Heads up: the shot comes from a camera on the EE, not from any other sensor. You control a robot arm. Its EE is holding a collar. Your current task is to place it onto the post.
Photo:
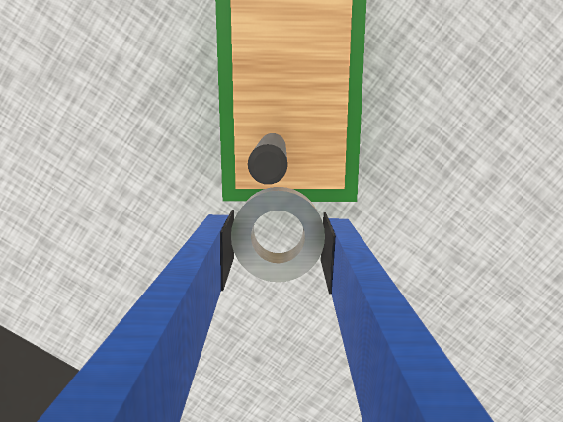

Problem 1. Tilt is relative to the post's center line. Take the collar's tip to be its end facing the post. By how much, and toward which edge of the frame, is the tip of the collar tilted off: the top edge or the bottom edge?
5.2° toward the bottom edge
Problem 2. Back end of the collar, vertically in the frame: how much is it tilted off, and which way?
5.2°, up
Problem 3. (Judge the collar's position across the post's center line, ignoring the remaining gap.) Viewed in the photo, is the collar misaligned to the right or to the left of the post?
Right
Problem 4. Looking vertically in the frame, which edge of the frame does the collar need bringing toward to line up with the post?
The top edge
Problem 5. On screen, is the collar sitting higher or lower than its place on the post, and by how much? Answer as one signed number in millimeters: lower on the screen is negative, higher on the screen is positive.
-15.4 mm
